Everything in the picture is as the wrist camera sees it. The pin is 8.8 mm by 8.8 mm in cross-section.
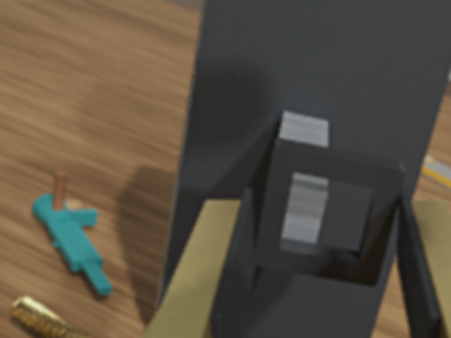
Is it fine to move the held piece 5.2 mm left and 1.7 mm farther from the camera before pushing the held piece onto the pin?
Yes. It's already straight, so go ahead.
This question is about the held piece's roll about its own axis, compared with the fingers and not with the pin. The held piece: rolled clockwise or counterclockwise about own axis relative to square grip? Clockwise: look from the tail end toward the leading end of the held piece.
clockwise
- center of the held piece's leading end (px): [327, 208]
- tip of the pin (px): [293, 213]
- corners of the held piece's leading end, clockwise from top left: [275, 136], [404, 161], [375, 274], [254, 252]
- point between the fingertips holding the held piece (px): [325, 226]
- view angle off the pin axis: 23°
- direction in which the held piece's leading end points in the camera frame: [0.00, -0.43, 0.90]
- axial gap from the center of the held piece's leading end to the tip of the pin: 1.2 mm
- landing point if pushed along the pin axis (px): [327, 205]
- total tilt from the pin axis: 0°
